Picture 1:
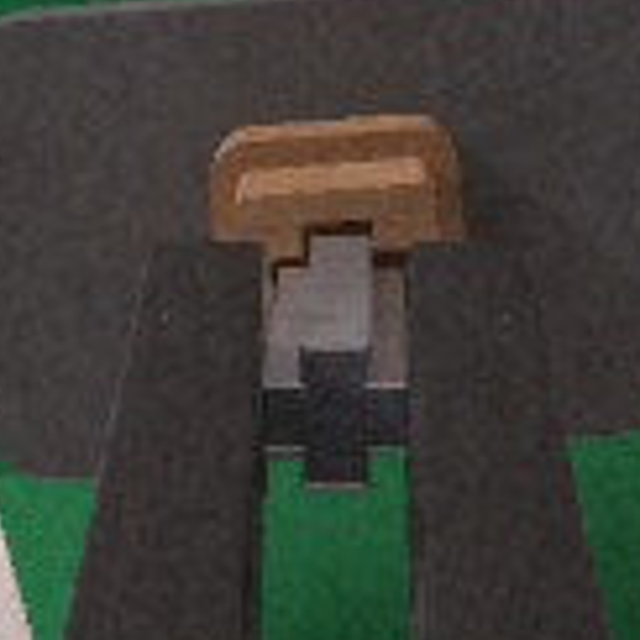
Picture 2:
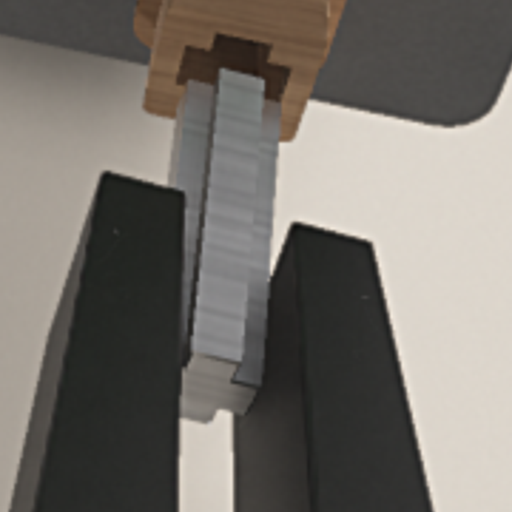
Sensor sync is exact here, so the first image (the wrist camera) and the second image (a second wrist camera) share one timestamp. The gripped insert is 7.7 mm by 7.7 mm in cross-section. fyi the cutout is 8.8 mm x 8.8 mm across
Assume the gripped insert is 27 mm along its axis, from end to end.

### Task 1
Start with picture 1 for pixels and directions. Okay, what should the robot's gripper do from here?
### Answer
Turn the gripped insert 5 degrees anticlockwise, as seen from its tail end. Then slide it straight in.
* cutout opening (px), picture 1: (340, 289)
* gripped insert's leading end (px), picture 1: (340, 296)
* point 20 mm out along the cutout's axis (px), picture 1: (341, 367)
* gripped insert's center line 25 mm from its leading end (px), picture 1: (335, 405)
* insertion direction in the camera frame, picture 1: [0.00, -0.03, 1.00]
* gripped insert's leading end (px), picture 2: (229, 104)
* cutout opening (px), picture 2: (233, 75)
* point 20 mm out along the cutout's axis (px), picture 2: (209, 271)
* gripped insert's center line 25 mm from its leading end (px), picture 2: (203, 362)
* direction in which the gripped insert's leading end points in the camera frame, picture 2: [0.08, -0.63, 0.77]
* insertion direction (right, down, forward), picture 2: [0.10, -0.63, 0.77]
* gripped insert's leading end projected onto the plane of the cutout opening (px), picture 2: (232, 77)
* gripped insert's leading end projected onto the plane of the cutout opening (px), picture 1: (340, 286)
